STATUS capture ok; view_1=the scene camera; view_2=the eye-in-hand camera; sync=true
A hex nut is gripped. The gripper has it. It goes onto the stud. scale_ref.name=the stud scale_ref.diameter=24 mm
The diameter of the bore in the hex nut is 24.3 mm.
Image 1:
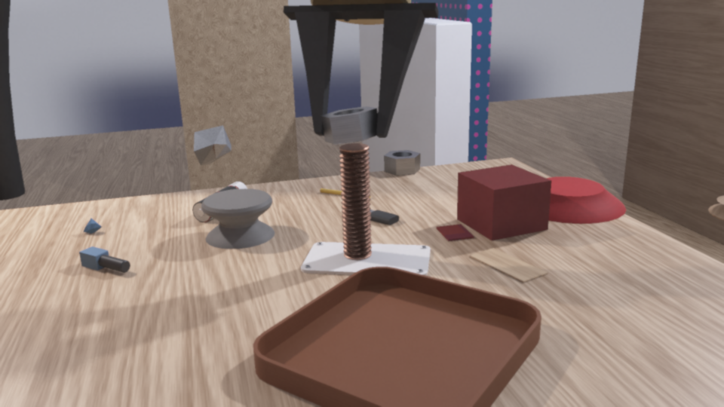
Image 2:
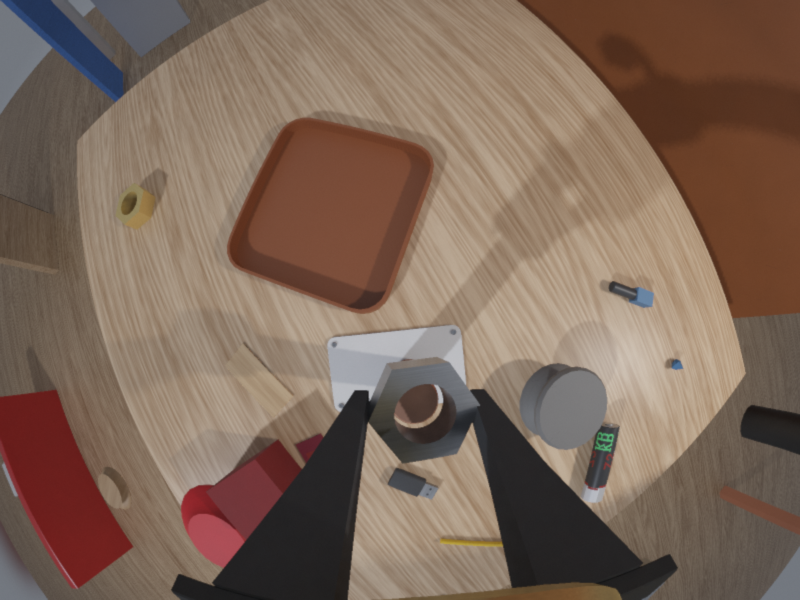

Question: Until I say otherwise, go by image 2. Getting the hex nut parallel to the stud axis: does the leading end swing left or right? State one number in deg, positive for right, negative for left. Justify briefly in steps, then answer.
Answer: Leading end at [416, 402]
20 mm back along its center line: [425, 414]
If it were straight, that would be at [418, 413]
The difference has a component of 7.3 px right
At about 2.61 px/mm, that's 7.3 / 2.61 = 2.8 mm
Its rear end leans asin(2.8 / 20) = 8° that way, so its leading end points left
So: 8

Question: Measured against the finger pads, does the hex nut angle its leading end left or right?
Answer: Left

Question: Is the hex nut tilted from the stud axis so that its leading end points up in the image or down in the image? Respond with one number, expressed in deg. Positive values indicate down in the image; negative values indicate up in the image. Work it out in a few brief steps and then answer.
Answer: Leading end at [416, 402]
20 mm back along its center line: [425, 414]
If it were straight, that would be at [418, 413]
The difference has a component of 1.2 px down in the image
At about 2.48 px/mm, that's 1.2 / 2.48 = 0.5 mm
Its rear end leans asin(0.5 / 20) = 1° that way, so its leading end points up in the image
So: -1

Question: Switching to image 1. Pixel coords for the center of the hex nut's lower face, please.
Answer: [352, 137]

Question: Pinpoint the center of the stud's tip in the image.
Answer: [354, 146]

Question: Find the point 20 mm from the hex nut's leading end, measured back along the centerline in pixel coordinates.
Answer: [348, 112]

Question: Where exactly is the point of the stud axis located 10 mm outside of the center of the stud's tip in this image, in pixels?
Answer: [353, 133]

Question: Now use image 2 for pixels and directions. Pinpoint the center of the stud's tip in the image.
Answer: [414, 400]

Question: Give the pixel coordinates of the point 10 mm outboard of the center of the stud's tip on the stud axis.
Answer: [415, 405]

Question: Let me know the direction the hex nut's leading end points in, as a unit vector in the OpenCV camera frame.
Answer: [-0.14, 0.06, 0.99]

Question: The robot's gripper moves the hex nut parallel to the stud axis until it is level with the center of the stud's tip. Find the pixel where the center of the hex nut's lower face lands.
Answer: [415, 399]

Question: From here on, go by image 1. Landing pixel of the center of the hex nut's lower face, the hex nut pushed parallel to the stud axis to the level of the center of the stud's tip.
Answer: [353, 146]

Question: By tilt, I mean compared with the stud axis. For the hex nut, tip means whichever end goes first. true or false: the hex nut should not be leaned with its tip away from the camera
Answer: false

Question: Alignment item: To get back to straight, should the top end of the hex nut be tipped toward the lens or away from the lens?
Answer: The top end should be tipped 4° toward the lens.
